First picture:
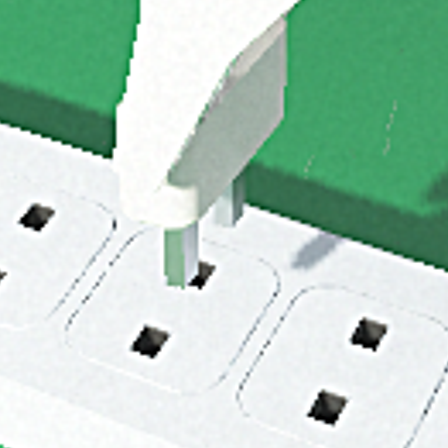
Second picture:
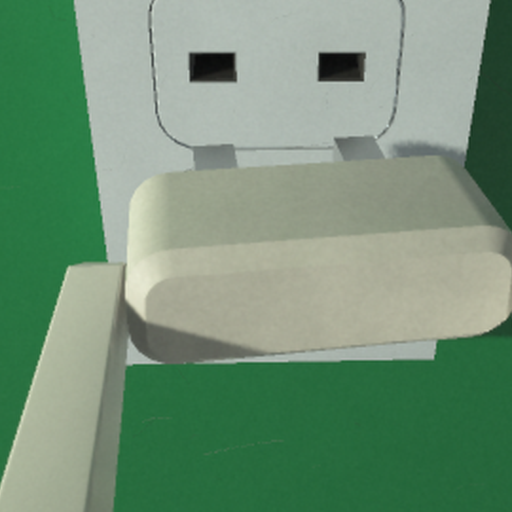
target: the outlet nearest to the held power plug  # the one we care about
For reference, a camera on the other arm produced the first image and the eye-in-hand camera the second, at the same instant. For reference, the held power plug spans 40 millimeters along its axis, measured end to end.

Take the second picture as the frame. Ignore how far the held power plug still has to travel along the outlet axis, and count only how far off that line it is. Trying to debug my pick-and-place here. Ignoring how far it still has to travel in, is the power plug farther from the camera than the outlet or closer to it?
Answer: Farther

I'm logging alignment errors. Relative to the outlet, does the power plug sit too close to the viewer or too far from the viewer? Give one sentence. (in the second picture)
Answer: It sits too far from the viewer.

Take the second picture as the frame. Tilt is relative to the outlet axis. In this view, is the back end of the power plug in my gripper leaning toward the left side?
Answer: No

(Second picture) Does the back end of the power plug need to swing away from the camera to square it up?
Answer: Yes

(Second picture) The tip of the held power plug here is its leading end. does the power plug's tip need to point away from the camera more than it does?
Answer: no
